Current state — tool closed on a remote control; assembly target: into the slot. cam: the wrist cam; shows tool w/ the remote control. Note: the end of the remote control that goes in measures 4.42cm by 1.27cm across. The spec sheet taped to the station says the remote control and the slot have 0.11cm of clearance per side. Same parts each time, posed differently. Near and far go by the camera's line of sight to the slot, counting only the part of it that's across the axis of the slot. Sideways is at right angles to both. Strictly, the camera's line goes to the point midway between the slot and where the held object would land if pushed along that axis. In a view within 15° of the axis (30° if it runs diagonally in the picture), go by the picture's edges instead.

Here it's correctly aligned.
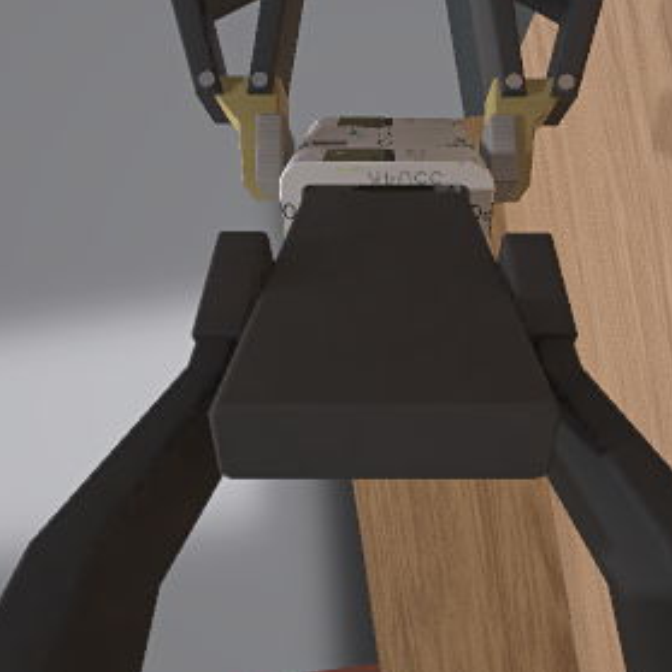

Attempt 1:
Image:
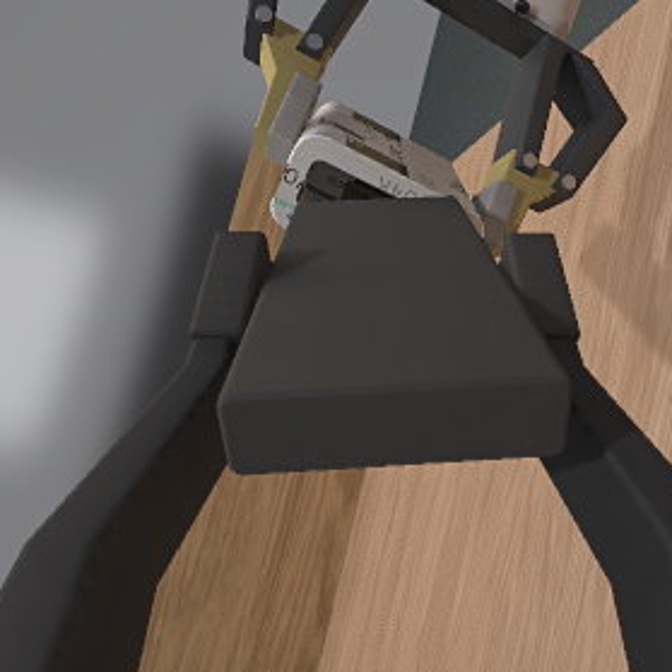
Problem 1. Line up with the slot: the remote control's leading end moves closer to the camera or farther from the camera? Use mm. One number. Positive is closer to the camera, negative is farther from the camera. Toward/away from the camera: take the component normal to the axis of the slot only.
-0.3

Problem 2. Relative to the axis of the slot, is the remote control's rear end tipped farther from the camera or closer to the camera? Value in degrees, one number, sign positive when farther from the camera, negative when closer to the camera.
-2

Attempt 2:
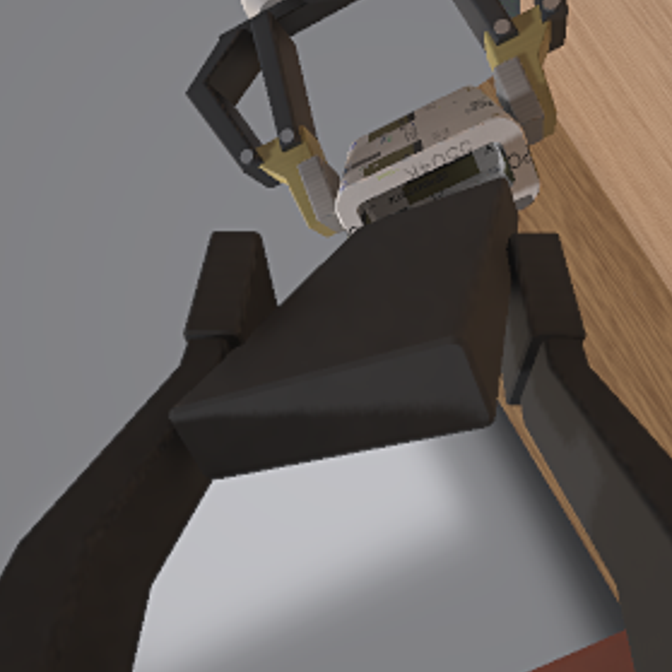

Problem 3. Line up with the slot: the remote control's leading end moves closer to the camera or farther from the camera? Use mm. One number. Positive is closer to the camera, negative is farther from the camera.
3.0

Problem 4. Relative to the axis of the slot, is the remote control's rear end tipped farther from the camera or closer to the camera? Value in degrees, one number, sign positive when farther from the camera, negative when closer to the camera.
-7

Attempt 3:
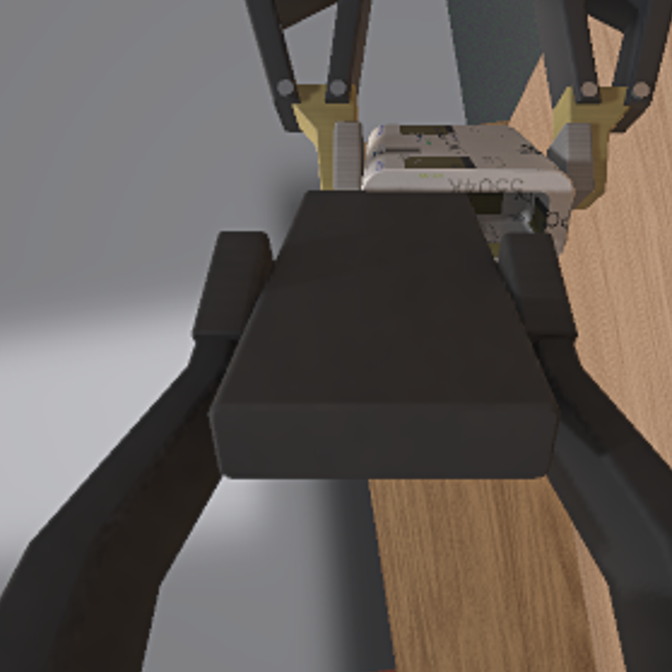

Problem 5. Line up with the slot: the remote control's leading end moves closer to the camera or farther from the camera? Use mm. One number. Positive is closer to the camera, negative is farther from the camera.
-6.7

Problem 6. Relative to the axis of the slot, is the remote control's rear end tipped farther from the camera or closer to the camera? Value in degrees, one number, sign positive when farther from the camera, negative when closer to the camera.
1

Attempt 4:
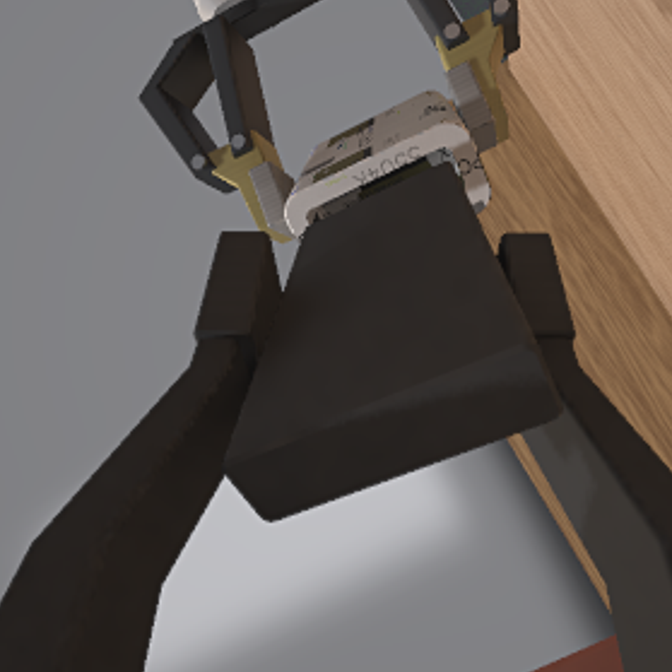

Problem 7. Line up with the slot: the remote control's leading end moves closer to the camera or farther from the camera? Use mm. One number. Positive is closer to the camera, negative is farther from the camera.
0.1

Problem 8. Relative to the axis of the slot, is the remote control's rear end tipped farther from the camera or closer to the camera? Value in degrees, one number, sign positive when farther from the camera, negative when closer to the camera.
0

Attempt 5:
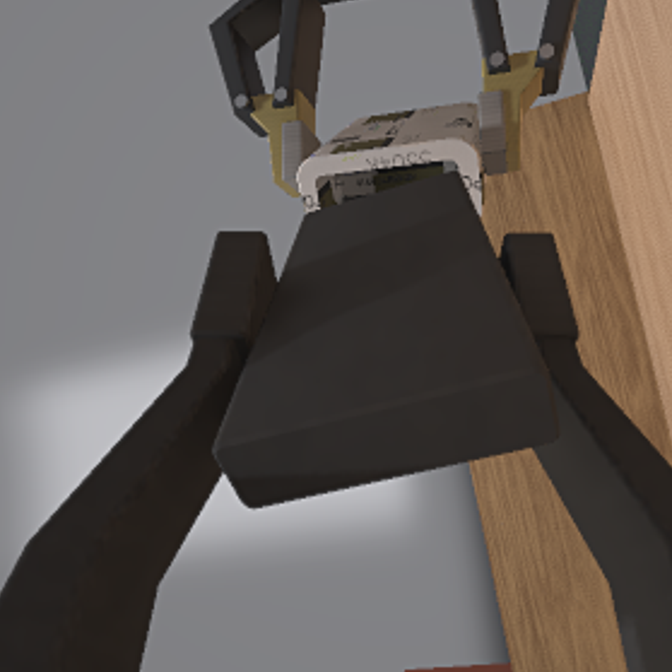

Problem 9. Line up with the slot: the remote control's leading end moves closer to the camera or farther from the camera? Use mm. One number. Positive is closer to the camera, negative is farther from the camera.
-3.9

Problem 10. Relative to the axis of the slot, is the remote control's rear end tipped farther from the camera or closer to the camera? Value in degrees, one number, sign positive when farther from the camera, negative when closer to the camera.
-6

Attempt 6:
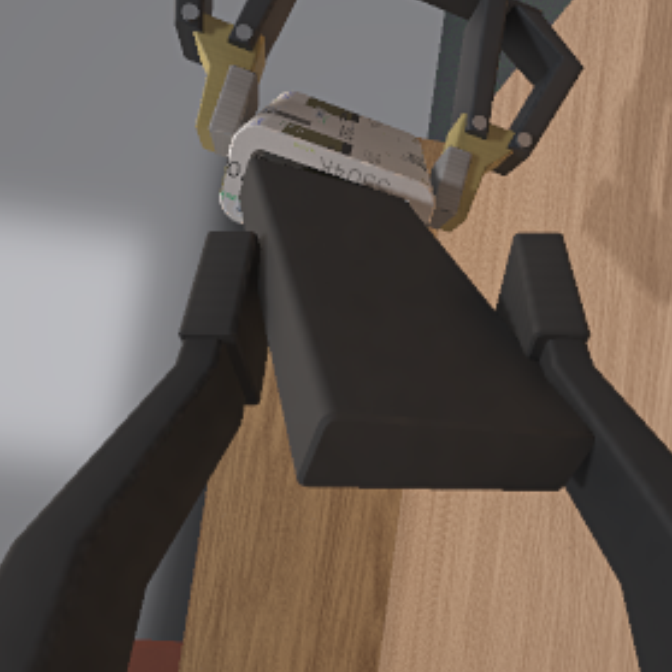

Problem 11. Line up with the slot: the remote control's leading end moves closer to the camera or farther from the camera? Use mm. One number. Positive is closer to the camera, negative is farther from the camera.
-2.6

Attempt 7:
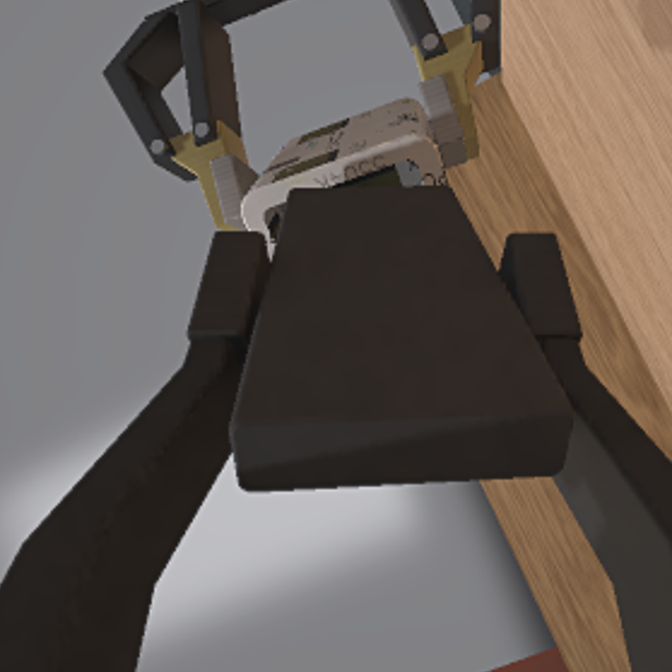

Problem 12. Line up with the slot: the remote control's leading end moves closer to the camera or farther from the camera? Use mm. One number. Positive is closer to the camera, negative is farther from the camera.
-3.2

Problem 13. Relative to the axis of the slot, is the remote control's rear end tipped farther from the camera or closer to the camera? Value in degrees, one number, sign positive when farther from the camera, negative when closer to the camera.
1
